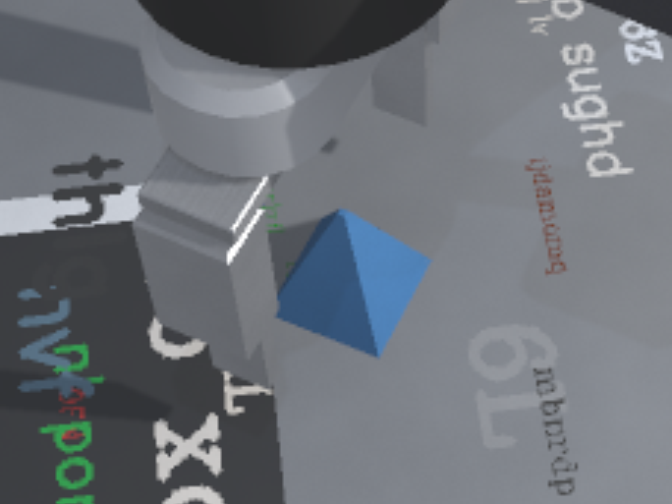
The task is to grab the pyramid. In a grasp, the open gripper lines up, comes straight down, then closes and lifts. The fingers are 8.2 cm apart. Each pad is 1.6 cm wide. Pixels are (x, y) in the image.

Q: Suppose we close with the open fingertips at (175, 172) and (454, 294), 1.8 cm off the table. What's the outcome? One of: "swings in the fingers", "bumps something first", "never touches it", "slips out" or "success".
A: success
